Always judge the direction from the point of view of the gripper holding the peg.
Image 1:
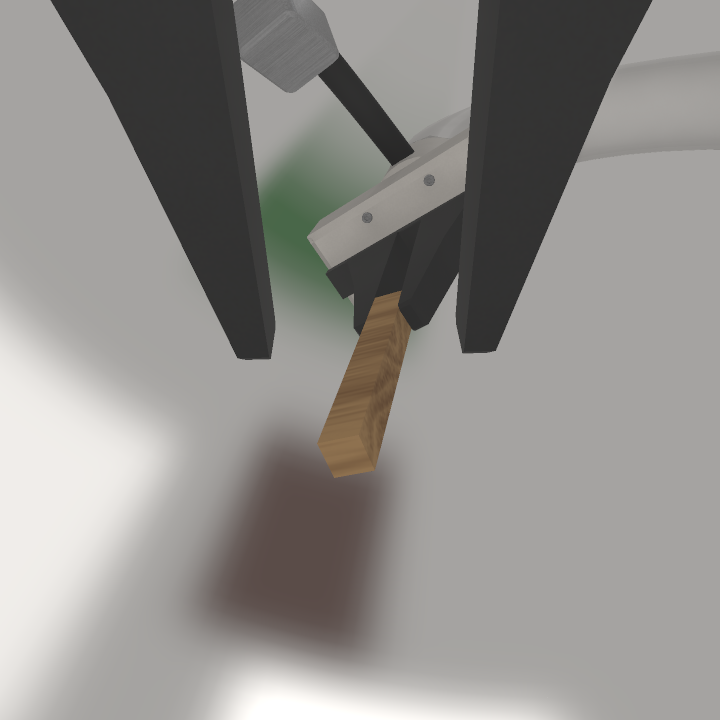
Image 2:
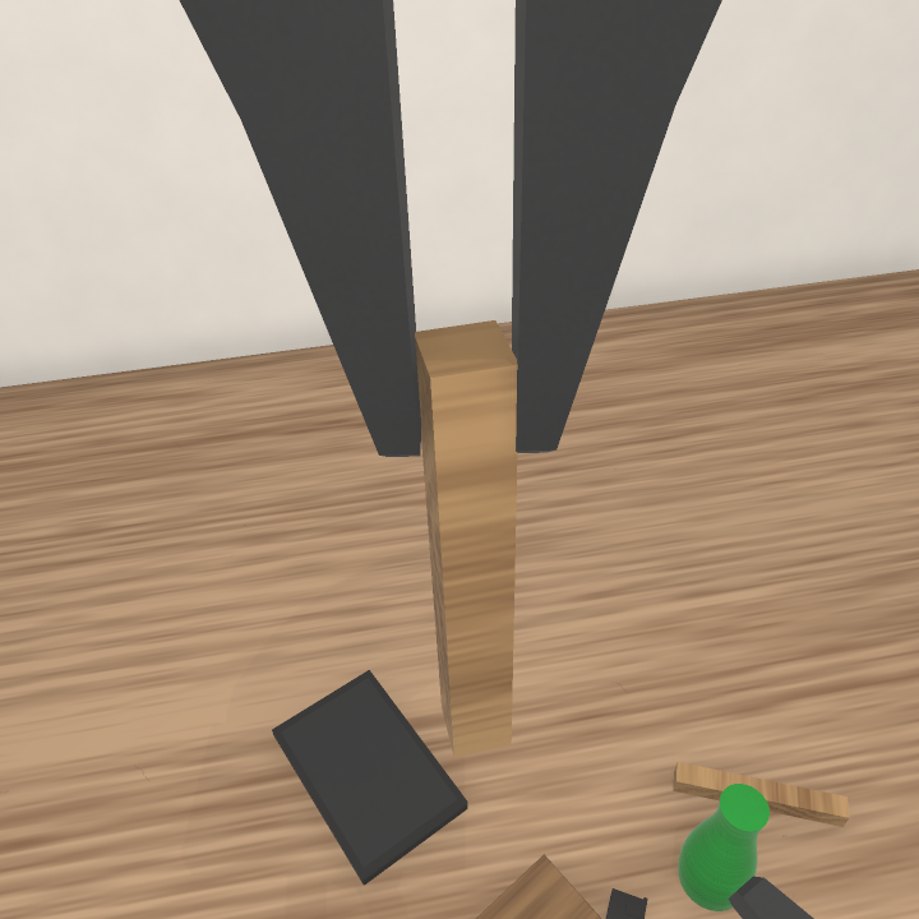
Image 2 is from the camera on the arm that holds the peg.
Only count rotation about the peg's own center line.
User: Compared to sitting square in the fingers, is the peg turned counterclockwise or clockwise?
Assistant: Counterclockwise
